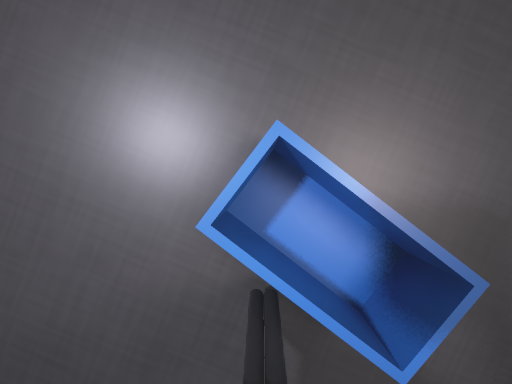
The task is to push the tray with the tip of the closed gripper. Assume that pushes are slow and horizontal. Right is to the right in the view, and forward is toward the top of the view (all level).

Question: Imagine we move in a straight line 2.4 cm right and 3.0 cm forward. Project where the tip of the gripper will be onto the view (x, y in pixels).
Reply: (313, 247)

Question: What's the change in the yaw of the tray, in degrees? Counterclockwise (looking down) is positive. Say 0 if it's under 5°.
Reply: 0
